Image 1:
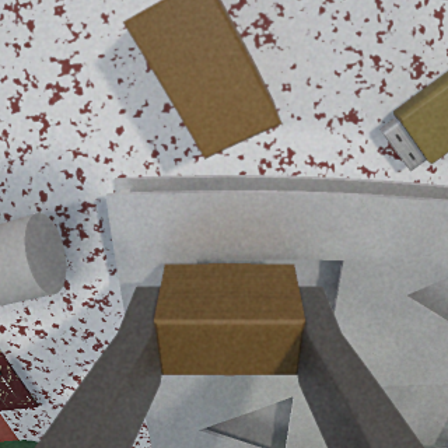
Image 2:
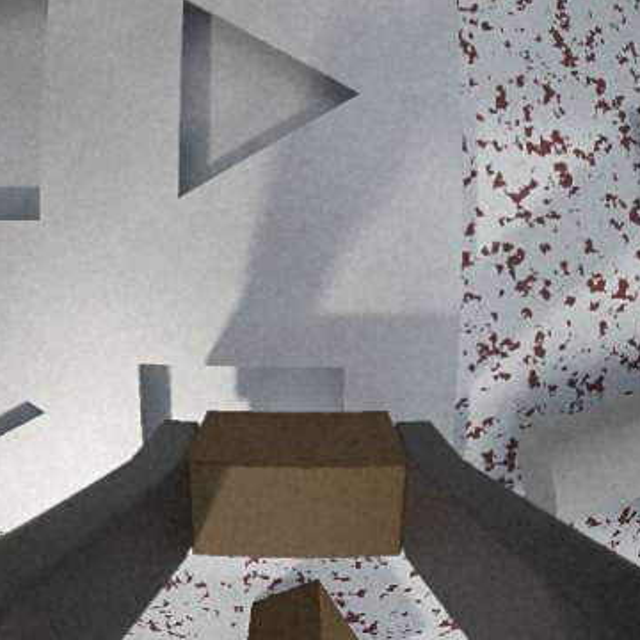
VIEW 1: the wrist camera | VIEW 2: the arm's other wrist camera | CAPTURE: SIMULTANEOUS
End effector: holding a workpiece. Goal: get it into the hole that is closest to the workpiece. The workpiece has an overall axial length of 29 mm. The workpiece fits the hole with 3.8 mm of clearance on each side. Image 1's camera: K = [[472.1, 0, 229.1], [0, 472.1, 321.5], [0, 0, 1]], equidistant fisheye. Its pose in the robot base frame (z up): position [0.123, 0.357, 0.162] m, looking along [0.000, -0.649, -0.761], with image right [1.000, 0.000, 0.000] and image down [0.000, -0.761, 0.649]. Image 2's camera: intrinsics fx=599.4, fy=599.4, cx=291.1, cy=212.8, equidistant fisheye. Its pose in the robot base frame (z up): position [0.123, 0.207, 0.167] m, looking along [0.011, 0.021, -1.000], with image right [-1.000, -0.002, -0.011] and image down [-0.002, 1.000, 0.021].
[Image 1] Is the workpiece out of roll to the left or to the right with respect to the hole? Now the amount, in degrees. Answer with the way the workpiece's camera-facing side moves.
0°

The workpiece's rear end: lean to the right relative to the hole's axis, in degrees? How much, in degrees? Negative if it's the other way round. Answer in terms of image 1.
0

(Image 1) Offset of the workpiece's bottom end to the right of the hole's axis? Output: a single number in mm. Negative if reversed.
-13.0

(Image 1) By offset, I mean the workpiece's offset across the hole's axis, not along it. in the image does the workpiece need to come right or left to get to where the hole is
right

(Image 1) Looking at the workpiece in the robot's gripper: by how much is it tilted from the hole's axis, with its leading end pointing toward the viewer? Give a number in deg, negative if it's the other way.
0

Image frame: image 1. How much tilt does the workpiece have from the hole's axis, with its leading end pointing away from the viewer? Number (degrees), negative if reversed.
0

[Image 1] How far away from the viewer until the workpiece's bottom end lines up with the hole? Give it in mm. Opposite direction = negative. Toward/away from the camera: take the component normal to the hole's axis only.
6.3

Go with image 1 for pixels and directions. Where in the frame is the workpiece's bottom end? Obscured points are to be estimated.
(229, 289)

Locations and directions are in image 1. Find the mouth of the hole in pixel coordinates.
(268, 295)

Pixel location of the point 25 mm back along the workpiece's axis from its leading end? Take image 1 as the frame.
(229, 341)

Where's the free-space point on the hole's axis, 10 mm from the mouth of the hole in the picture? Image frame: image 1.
(270, 313)

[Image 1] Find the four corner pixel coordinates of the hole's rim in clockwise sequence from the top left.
(196, 259), (343, 260), (331, 327), (200, 327)

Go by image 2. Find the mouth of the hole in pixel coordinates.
(240, 425)

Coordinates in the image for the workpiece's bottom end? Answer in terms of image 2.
(297, 453)

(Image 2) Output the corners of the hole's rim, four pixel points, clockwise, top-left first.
(137, 363), (344, 367), (341, 480), (144, 474)

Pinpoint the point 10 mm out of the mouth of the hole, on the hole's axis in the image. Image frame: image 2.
(235, 441)

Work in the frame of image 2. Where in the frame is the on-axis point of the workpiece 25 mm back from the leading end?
(296, 504)

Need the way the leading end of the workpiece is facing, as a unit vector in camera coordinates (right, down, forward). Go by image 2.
[0.01, -0.02, 1.00]

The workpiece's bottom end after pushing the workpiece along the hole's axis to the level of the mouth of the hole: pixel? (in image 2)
(297, 446)

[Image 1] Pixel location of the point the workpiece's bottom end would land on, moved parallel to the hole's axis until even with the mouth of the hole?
(229, 282)

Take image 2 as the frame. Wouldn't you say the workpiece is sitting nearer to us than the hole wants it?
No
